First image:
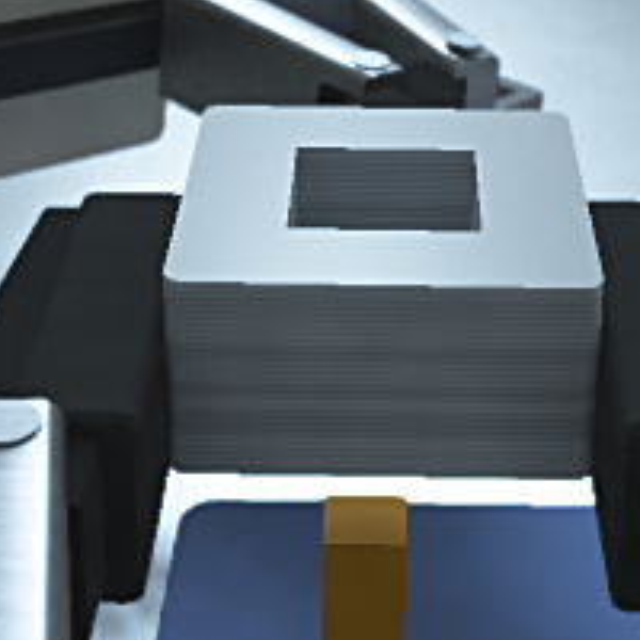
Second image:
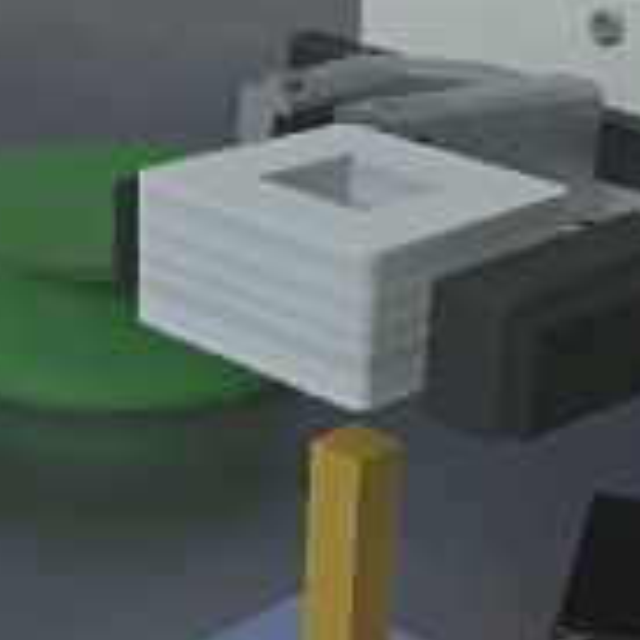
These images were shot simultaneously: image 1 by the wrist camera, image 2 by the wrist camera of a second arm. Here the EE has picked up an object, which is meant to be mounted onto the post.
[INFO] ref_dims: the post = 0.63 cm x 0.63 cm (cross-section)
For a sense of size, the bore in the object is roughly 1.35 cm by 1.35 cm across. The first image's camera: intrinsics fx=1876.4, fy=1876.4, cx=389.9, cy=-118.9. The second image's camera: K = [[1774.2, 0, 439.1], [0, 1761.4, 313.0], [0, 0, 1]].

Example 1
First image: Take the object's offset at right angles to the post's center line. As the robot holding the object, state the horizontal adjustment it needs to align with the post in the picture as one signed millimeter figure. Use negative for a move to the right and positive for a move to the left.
+1 mm
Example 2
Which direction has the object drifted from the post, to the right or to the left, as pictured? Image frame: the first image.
It has drifted to the right.
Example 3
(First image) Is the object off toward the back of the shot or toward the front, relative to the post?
Toward the back
